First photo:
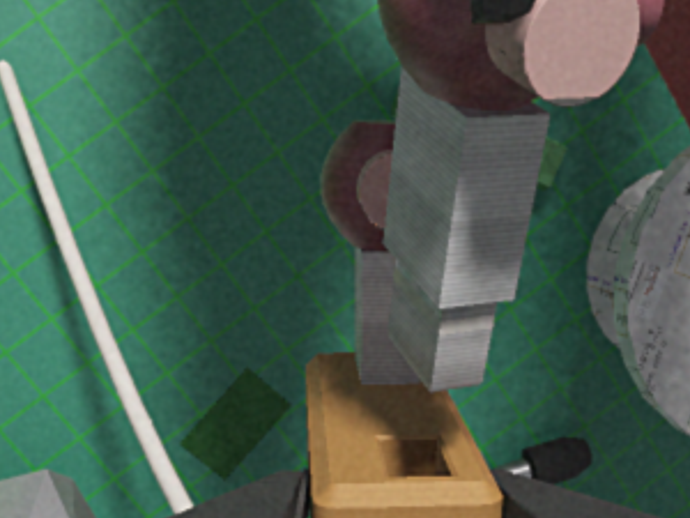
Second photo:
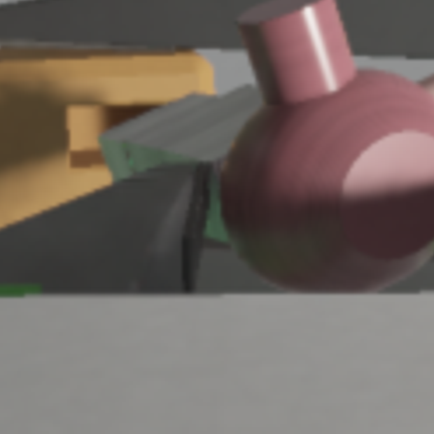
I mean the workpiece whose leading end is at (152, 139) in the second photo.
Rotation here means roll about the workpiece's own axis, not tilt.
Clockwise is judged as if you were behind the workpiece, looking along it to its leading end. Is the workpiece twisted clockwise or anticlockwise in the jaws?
Anticlockwise
